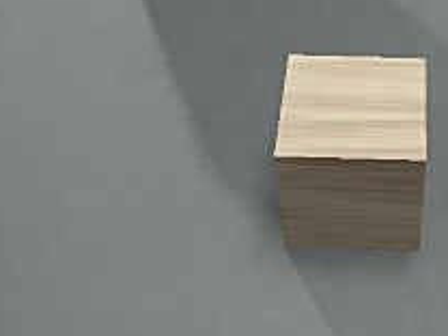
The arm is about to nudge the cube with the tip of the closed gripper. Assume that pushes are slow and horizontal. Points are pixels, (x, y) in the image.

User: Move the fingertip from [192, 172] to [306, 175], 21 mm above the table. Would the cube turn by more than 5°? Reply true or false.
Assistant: true

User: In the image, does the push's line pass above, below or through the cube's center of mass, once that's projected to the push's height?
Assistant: Below it
